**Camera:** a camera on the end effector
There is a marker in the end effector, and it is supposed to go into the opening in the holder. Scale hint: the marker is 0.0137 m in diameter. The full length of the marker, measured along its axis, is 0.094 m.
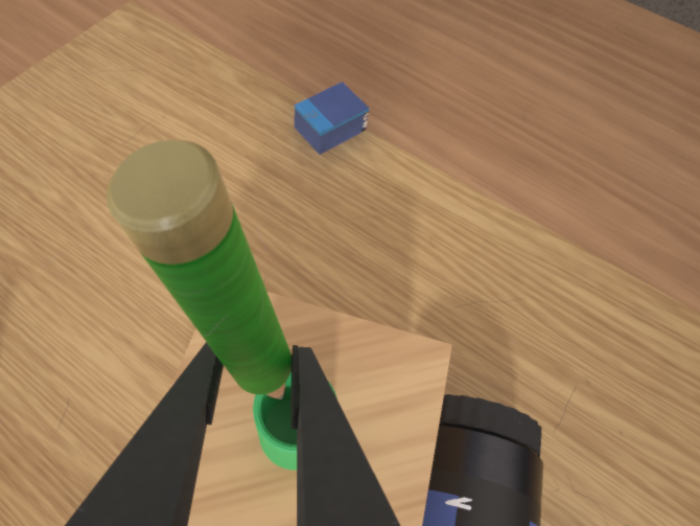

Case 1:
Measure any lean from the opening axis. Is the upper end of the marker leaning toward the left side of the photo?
Yes

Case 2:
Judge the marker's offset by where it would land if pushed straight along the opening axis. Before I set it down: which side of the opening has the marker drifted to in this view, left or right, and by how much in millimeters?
Left, 4.1 millimeters

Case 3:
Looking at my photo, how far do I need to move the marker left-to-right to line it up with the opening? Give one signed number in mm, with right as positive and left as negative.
+4.1 mm

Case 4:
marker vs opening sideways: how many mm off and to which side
4.1 mm, left
